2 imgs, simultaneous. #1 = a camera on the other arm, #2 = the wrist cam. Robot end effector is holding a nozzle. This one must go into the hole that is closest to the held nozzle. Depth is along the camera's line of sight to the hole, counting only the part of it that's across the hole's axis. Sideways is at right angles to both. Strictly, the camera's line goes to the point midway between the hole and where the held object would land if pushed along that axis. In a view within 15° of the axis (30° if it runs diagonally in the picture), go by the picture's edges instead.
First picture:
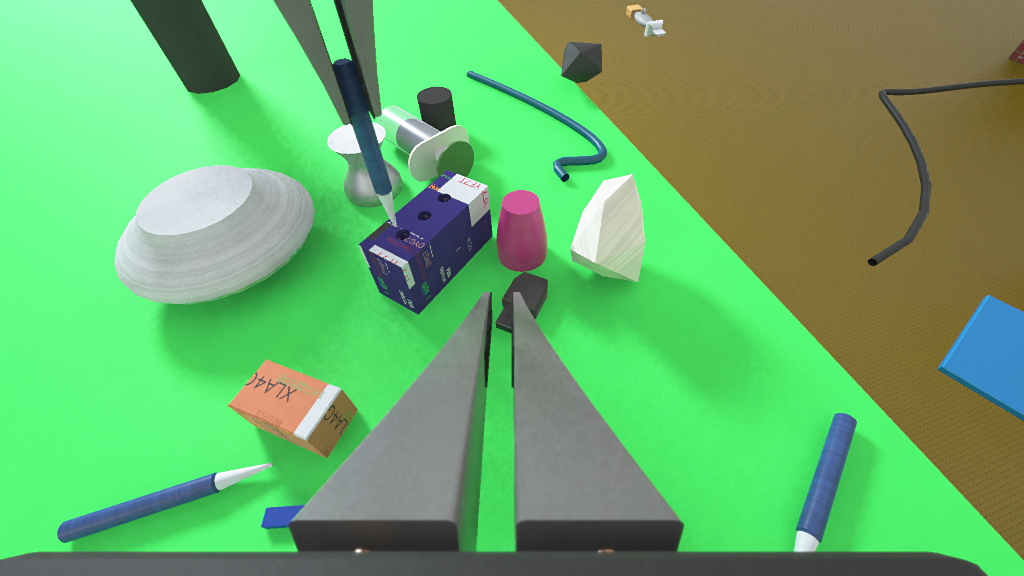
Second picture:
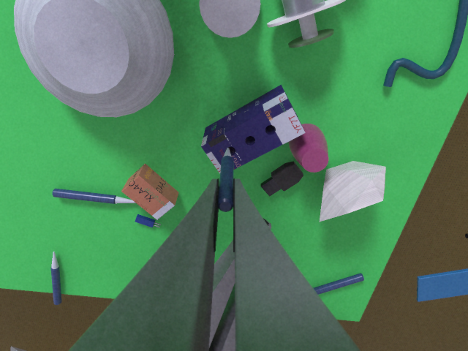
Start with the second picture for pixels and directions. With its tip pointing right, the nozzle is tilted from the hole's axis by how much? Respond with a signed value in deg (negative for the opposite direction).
-1

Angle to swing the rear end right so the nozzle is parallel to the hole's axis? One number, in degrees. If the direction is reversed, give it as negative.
-1

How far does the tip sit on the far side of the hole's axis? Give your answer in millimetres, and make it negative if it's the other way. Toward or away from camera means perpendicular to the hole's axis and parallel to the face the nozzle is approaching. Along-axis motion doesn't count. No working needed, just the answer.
-3.3

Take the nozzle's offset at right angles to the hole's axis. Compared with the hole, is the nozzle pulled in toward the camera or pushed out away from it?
Pulled in

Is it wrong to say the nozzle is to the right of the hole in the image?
Yes

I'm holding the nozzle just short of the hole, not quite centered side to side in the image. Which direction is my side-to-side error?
Leftward.

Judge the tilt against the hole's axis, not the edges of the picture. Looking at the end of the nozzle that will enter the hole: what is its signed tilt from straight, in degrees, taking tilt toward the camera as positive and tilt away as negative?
-2°

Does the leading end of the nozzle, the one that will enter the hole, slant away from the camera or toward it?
away
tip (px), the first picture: (395, 225)
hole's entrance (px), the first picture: (402, 234)
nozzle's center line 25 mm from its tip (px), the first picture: (379, 177)
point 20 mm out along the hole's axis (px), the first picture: (391, 198)
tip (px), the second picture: (227, 148)
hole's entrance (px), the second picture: (230, 151)
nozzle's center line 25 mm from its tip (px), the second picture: (227, 165)
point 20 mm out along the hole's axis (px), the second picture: (230, 165)
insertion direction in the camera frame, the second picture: [0.01, -0.49, 0.87]
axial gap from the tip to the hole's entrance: 3.1 mm
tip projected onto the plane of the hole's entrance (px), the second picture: (228, 146)
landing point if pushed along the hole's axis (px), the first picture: (396, 231)
